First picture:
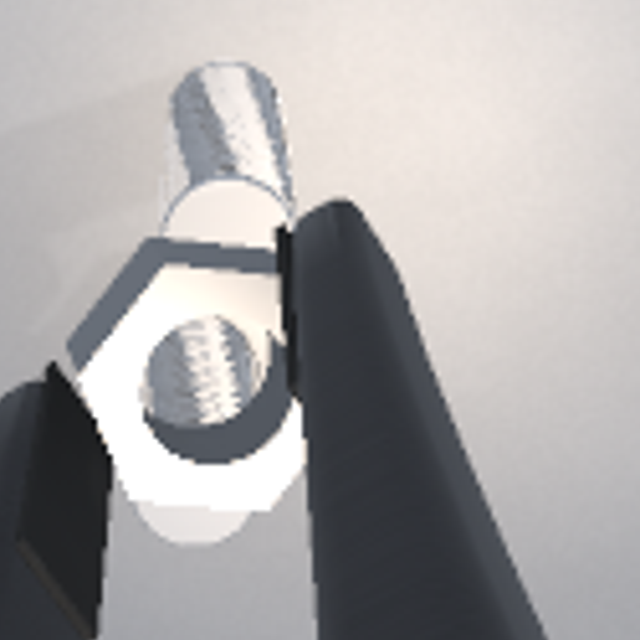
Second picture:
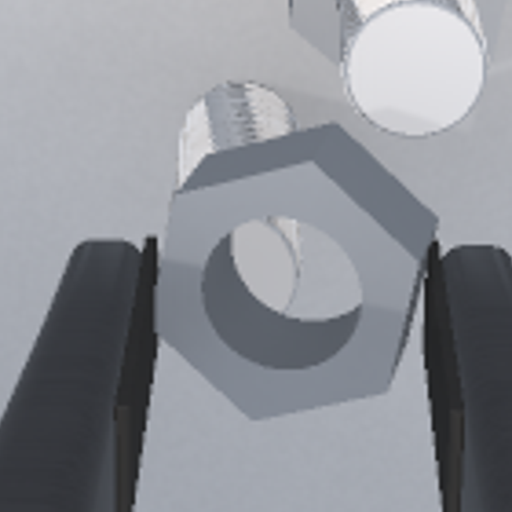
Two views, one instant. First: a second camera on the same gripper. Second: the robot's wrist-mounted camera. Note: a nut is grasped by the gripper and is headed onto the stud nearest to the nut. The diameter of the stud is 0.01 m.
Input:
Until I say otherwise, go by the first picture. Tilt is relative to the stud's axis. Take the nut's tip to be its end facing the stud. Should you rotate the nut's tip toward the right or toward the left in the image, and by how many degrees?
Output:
Toward the right, 10°
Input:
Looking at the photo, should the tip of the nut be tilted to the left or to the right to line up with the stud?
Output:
To the right.
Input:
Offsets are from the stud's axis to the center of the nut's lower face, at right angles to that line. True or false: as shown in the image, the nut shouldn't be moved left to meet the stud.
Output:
True
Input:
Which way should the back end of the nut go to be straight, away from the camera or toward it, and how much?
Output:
Away from the camera, 6 degrees.
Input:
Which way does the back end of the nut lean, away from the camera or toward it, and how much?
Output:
Toward the camera, 6 degrees.
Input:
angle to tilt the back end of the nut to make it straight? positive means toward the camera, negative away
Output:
-6°
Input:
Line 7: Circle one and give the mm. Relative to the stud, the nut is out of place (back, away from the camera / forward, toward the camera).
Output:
Back, away from the camera, 6.4 mm
